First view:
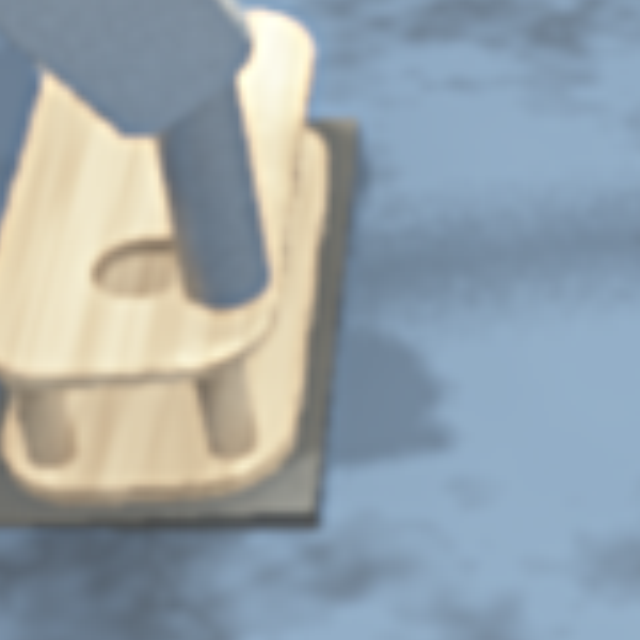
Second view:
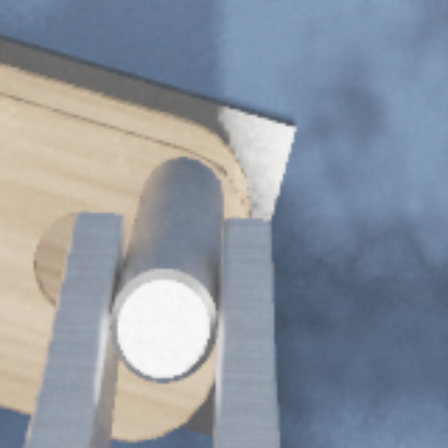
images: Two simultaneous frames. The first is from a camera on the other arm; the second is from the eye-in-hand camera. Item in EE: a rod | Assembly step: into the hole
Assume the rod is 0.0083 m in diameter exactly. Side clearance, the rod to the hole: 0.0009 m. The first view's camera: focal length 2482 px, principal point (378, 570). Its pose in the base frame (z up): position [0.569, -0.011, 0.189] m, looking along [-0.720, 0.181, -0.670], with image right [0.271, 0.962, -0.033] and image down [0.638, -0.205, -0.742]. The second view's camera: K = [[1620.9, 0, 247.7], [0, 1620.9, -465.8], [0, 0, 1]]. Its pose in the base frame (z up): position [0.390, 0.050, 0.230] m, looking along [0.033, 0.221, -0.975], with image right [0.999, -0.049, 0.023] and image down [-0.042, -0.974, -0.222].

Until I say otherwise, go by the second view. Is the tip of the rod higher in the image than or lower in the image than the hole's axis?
higher
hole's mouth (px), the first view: (143, 267)
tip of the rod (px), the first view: (228, 288)
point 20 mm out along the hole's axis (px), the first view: (104, 83)
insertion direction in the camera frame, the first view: [0.11, 0.74, 0.66]
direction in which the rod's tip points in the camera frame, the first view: [0.11, 0.74, 0.66]
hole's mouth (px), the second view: (84, 263)
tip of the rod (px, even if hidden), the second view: (182, 199)
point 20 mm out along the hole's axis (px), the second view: (62, 330)
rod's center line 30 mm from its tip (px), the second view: (168, 292)
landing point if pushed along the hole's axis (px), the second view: (183, 193)
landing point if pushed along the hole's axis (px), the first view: (232, 310)
